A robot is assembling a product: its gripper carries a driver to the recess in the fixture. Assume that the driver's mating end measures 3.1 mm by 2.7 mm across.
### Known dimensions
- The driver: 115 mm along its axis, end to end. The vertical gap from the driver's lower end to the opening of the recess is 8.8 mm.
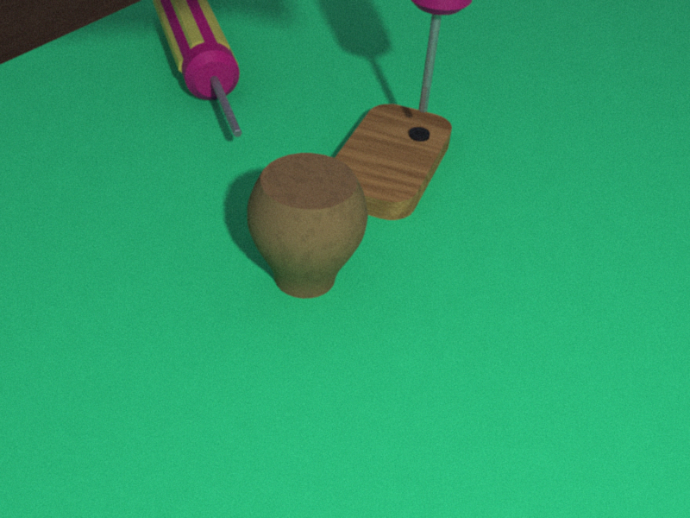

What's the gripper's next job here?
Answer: It's lined up and straight, so guide it straight in.
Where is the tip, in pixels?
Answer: [422, 110]
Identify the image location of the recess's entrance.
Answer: [419, 132]
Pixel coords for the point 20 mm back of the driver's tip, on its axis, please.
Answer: [430, 57]
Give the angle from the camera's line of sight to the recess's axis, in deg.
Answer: 58.5°
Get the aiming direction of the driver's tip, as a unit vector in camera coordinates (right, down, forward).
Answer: [-0.06, 0.75, 0.65]
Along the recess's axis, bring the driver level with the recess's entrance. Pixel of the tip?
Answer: [419, 132]
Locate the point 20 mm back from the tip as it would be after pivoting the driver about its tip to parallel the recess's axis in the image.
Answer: [430, 57]
